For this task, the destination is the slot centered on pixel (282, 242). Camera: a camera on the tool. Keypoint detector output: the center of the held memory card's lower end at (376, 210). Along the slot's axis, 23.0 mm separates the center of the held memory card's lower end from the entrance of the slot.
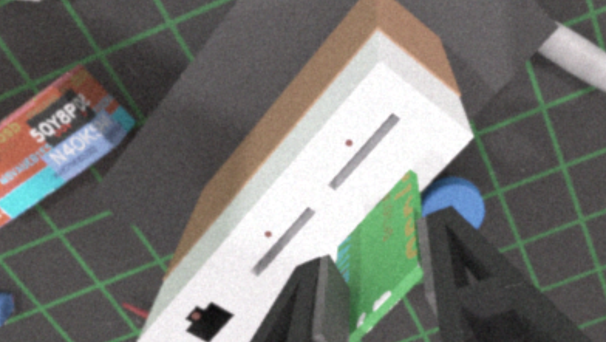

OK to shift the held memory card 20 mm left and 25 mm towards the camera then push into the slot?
No. That move goes the wrong way. Move the held memory card 20 mm left and 25 mm away from the camera. Then push it straight in.
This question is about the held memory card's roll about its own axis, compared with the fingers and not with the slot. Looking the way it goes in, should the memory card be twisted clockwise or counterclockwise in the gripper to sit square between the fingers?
It should be twisted clockwise in the gripper.
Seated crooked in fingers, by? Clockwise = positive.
-28°
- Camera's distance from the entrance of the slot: 16.9 cm
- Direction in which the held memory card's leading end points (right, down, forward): [-0.06, -0.46, 0.89]
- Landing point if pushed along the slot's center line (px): (374, 161)
